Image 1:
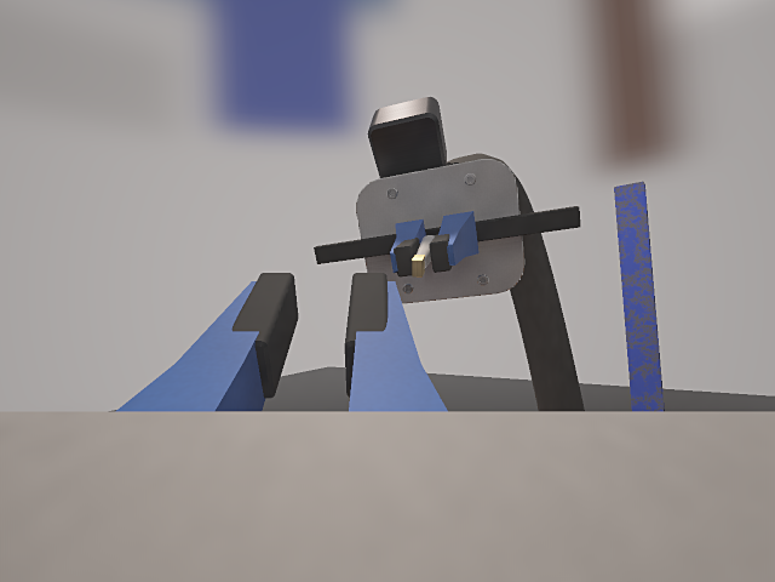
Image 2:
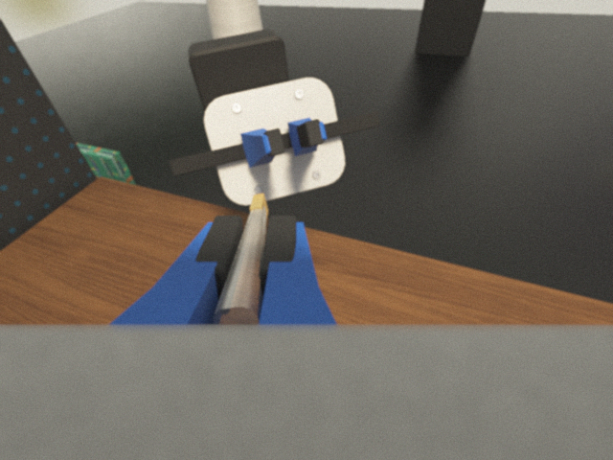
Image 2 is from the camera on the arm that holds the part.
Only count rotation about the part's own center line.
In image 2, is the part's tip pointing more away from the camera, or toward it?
away
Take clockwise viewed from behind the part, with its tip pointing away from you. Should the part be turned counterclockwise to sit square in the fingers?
no
